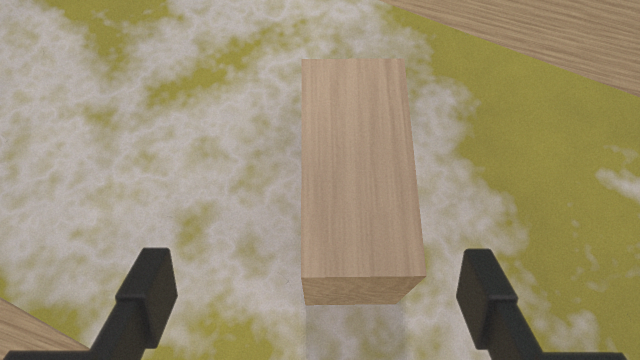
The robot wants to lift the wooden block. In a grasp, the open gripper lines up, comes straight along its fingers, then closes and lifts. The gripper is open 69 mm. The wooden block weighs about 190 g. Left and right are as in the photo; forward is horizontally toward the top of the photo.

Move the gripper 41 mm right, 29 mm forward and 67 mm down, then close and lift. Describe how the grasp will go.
A finger hits the wooden block on the way in.

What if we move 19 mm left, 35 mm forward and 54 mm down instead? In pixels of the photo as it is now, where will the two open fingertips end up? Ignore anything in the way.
(176, 211) and (357, 211)

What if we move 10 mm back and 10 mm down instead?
(180, 319) and (452, 320)

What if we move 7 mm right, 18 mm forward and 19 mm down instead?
(224, 223) and (458, 224)

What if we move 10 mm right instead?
(214, 272) and (498, 273)

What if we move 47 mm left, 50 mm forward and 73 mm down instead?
(126, 190) and (287, 191)

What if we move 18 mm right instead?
(251, 271) and (534, 272)

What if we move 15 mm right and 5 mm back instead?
(233, 291) and (522, 292)
